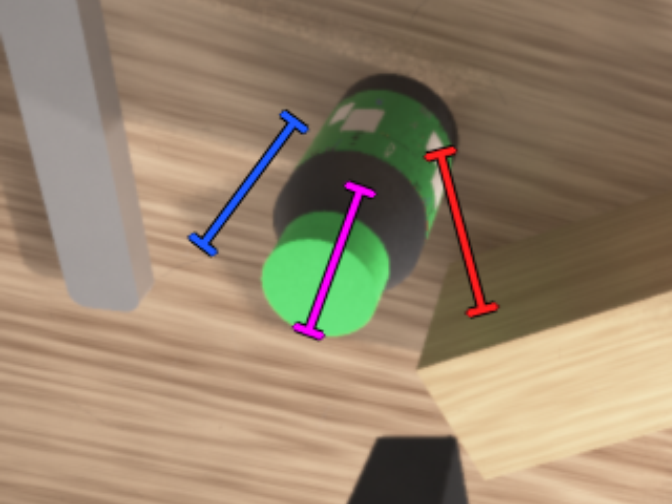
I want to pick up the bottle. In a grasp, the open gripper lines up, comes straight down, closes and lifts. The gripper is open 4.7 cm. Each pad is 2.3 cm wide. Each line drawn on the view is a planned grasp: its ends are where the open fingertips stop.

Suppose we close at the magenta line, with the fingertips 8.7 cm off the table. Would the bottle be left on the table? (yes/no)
no
